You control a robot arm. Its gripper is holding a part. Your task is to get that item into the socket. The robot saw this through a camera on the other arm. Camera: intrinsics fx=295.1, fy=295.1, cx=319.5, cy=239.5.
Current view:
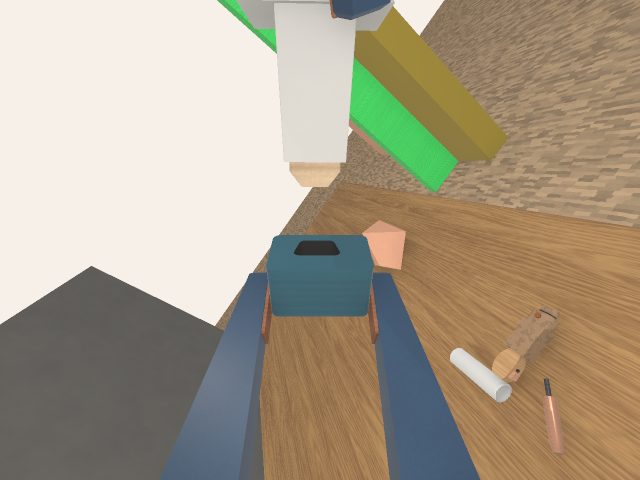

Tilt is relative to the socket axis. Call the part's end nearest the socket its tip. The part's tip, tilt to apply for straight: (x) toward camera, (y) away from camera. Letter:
y
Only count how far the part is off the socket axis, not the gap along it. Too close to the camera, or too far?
Too close.
